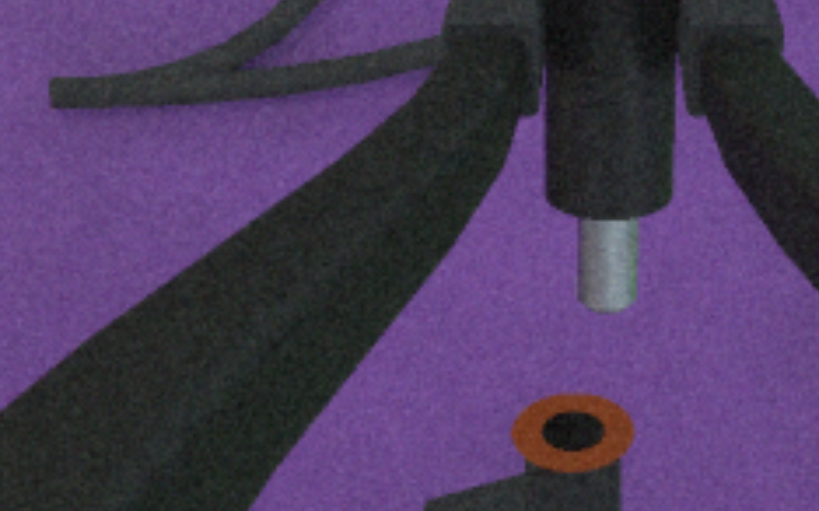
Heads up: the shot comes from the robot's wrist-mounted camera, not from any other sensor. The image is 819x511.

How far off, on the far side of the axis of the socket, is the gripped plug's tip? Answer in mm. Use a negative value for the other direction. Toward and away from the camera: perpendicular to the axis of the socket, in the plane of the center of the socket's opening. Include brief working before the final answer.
Leading end at x=606, y=303, socket at x=573, y=431
Gap along the axis ≈ 14.4 mm
Pushed straight in, it lands at x=606, y=436
Its miss has a component of 6.0 px closer to the camera
Scale that way ≈ 6.83 px/mm
Offset = 6.0 / 6.83 = 0.9 mm
Final answer: -0.9

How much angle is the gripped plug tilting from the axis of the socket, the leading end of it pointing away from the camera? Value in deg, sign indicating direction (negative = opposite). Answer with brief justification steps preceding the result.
If it were straight, the gripped plug would be seen about 57° from end-on
It's seen about 61° from end-on
Its tail end leans 61 - 57 = 4° farther from the camera, so its leading end points closer to the camera
Final answer: -4

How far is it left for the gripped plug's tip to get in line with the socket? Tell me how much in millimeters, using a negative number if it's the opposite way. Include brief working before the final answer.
Leading end at x=606, y=303, socket at x=573, y=431
Gap along the axis ≈ 14.4 mm
Pushed straight in, it lands at x=606, y=436
Its miss has a component of 33.0 px right
Scale that way ≈ 10.64 px/mm
Offset = 33.0 / 10.64 = 3.1 mm
Final answer: 3.1
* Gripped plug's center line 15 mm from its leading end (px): x=609, y=149
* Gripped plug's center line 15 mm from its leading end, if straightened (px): x=607, y=153
